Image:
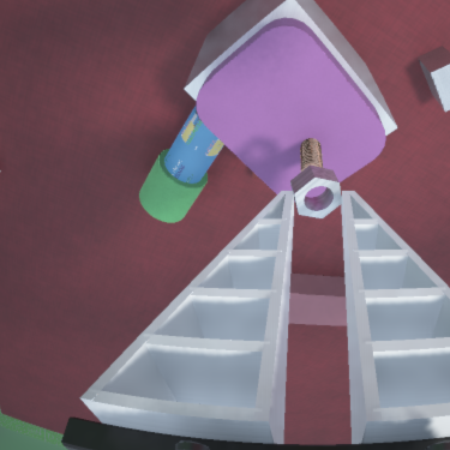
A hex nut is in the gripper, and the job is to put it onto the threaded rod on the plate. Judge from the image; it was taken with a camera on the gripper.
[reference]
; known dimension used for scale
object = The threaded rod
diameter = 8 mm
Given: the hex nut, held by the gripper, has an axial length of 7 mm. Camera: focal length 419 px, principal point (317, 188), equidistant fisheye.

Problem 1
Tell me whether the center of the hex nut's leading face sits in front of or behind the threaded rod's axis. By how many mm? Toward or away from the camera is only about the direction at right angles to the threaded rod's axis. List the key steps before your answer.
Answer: Leading end at (313, 185), threaded rod at (312, 173)
Gap along the axis ≈ 18.3 mm
Pushed straight on, it lands at (311, 154)
Its miss has a component of 19.9 px toward the viewer
Scale that way ≈ 2.56 px/mm
Offset = 19.9 / 2.56 = 7.8 mm
Answer: In front, 7.8 mm

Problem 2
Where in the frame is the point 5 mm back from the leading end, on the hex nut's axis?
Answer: (317, 195)

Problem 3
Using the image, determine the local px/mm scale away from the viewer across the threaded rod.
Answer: 2.5

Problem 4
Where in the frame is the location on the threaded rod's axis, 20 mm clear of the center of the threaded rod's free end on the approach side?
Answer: (314, 210)
